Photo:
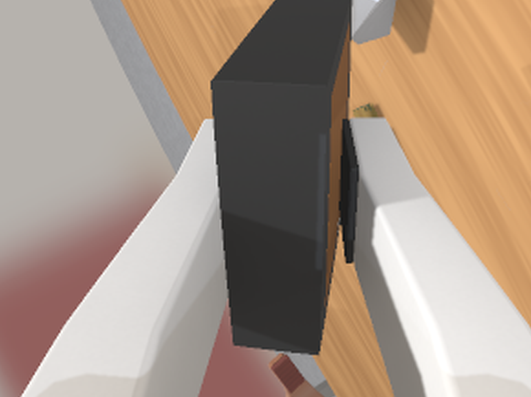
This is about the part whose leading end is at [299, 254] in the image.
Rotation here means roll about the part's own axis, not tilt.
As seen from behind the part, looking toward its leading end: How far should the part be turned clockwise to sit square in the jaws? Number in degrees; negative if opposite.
-9

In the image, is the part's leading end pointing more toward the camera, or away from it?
away

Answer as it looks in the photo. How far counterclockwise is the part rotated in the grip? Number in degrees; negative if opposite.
-9
